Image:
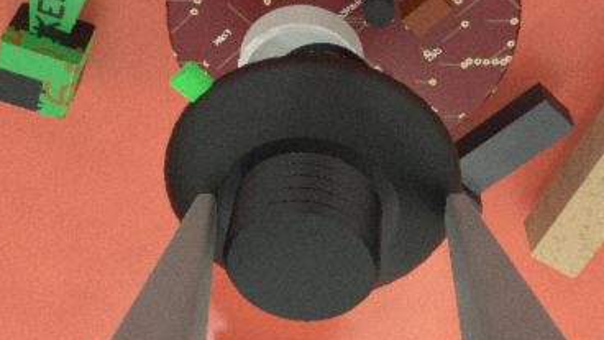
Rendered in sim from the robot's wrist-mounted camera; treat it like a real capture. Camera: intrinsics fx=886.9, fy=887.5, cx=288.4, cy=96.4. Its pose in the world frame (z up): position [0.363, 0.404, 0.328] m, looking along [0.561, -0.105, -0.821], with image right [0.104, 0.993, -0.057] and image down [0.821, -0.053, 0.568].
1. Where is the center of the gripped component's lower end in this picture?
(323, 86)
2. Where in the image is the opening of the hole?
(300, 79)
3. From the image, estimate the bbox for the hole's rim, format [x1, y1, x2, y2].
[244, 31, 355, 124]
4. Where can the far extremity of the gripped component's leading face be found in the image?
(320, 126)
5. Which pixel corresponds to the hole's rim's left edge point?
(244, 76)
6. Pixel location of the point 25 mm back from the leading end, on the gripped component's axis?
(314, 154)
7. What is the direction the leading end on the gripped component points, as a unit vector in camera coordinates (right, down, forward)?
[0.10, -0.54, 0.83]
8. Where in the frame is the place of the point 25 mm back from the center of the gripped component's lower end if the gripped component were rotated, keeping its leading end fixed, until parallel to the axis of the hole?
(320, 157)
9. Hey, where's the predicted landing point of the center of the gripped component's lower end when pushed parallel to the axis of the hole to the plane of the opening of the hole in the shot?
(323, 81)
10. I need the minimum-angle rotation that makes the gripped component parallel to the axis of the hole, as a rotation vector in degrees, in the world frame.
[-2, 2, 0]
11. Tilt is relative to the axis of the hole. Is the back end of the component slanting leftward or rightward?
It slants leftward.
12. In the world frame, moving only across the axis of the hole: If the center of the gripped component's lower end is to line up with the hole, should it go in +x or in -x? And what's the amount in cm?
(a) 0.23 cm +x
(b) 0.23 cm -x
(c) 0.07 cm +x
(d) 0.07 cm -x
d
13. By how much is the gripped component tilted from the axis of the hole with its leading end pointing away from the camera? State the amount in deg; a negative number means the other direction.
1
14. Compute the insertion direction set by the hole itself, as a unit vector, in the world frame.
[0.00, 0.00, -1.00]
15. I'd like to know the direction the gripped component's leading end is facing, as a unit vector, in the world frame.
[0.03, 0.04, -1.00]
